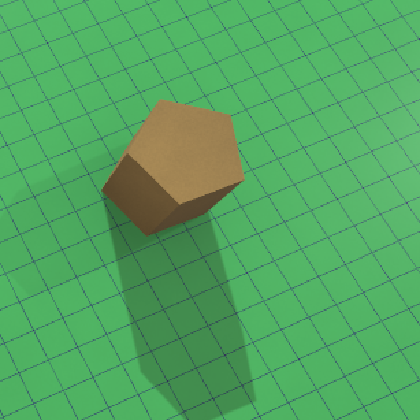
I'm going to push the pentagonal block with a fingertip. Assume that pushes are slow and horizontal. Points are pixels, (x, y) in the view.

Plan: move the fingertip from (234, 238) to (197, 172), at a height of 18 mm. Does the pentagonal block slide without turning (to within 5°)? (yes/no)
no

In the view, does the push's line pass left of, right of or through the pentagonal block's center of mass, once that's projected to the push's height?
Right of it
